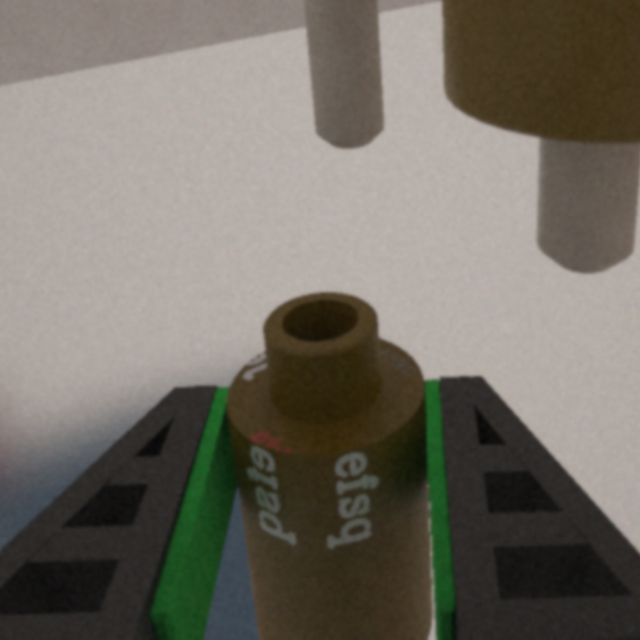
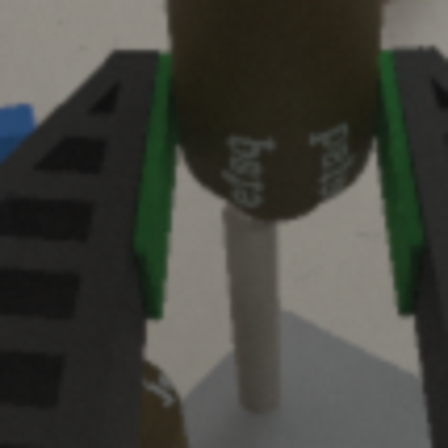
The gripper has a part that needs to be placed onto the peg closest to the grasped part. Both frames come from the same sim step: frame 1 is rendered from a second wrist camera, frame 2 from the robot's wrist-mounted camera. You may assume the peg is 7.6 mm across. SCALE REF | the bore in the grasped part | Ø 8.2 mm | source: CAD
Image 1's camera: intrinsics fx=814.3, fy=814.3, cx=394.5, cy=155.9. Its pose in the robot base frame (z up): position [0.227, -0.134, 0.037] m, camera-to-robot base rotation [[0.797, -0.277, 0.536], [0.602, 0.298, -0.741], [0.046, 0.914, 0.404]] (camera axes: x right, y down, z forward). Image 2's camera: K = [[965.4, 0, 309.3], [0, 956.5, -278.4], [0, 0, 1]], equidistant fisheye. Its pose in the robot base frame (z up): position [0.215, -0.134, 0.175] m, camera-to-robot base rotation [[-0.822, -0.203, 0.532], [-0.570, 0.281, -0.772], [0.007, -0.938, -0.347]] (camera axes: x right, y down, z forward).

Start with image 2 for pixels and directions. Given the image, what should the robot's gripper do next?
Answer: Tilt the part's back end 3° further from the camera, pivoting on its leading end. Move the part 3.6 mm to the left and 10.3 mm further from the camera. Then guide it straight on.
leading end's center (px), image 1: [320, 319]
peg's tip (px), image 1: [350, 140]
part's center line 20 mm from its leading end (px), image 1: [333, 470]
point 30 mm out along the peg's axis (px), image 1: [367, 363]
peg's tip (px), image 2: [249, 206]
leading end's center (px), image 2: [277, 183]
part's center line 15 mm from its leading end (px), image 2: [275, 99]
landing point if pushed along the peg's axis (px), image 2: [278, 263]
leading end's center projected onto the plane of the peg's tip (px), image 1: [306, 182]
